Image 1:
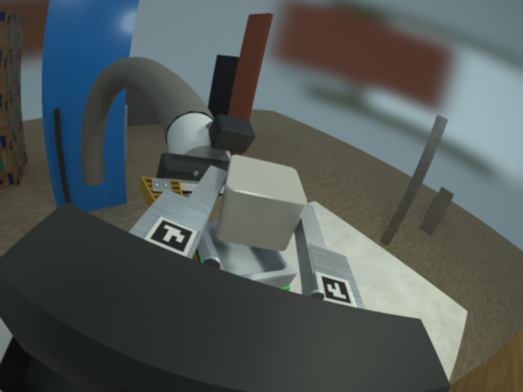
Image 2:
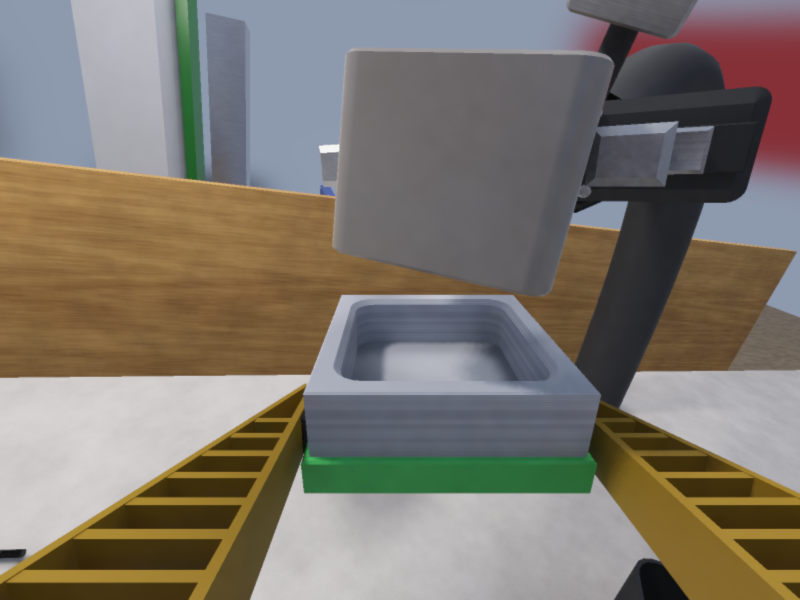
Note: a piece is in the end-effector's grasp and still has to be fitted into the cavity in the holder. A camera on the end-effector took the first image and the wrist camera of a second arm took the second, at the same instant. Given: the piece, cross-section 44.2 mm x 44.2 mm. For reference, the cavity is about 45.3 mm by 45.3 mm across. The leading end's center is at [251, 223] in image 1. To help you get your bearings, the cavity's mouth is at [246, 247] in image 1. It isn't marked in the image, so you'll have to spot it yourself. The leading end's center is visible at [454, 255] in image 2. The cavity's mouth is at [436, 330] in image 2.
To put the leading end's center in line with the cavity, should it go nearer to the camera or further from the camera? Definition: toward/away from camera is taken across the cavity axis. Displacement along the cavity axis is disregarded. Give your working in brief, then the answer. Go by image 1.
Image 1: leading end at [251, 223], cavity at [246, 247]
Image 2: leading end at [454, 255], cavity at [436, 330]
Let g be the gap along the axis, d the offset away from image 1's camera, and s the offset to the right in image 1
s ≈ -3.6 mm
In image 1 it looks 15.3 mm out along the axis: 0.79 g + 0.62 d + 0.01 s = 15.3
In image 2 it looks 17.9 mm out along the axis: 0.91 g - 0.35 d + 0.22 s = 17.9
Solving: g = 20.2 mm, d = -1.0 mm
Final answer: Further
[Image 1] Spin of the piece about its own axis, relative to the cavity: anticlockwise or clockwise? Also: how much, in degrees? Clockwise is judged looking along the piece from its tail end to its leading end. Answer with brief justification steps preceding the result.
Across its leading end, its midline runs from [219, 217] to [282, 229]
Matched to the cavity, that would run from [220, 226] to [278, 220]
So it's rolled about 24° clockwise
Final answer: 24 degrees clockwise
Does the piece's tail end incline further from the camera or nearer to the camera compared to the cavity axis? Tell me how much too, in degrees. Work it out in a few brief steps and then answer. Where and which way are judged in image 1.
If it were straight, the piece would be seen about 57° from end-on
It's seen about 52° from end-on
Its tail end leans 57 - 52 = 5° nearer to the camera, so its leading end points further from the camera
Final answer: 5 degrees nearer
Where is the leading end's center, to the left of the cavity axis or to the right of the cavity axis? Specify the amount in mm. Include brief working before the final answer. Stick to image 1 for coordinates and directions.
Leading end at [251, 223], cavity at [246, 247]
Gap along the axis ≈ 20.2 mm
Pushed straight in, it lands at [241, 245]
Its miss has a component of 5.1 px to the left
Scale that way ≈ 1.44 px/mm
Offset = 5.1 / 1.44 = 3.5 mm
Final answer: 3.5 mm left
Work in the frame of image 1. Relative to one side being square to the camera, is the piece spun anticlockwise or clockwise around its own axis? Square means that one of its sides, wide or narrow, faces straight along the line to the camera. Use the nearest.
Anticlockwise
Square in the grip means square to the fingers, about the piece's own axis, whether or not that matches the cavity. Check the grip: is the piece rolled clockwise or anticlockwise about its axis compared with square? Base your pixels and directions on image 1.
Anticlockwise
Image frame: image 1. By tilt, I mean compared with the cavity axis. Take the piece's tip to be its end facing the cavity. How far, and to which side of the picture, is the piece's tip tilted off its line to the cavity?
5° to the right
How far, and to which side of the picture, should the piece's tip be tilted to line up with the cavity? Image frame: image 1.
5° to the left
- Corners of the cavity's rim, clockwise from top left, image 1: [207, 226], [260, 226], [287, 267], [229, 274]
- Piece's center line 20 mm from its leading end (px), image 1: [259, 198]
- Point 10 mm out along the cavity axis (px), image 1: [251, 236]
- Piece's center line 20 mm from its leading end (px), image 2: [471, 165]
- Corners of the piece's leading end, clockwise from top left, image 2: [327, 250], [405, 230], [553, 259], [544, 300]
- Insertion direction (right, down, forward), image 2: [0.00, 0.93, 0.36]
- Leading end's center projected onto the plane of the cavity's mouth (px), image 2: [450, 333]
